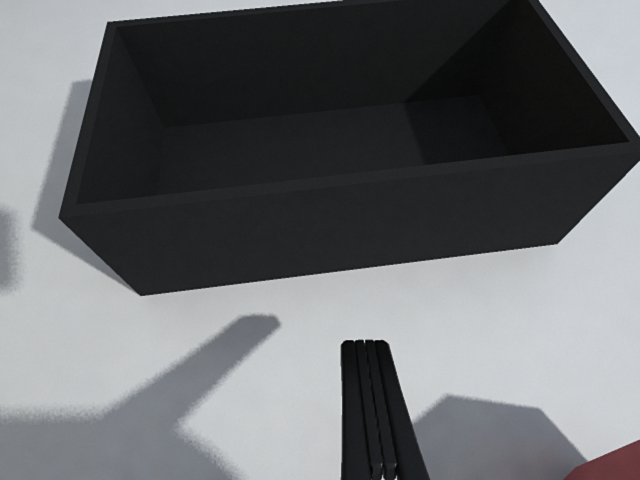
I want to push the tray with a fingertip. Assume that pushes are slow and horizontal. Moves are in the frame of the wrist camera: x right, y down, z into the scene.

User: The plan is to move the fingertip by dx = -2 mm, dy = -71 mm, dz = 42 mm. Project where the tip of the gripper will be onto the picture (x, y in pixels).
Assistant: (344, 125)

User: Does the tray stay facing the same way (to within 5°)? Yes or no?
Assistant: Yes

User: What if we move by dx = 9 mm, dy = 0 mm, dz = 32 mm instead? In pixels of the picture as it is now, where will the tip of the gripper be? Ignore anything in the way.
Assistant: (378, 321)

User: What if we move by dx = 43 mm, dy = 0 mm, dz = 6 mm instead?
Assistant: (514, 339)

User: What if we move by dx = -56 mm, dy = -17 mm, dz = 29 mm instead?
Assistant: (190, 273)

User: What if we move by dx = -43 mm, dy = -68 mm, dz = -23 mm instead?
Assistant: (174, 51)
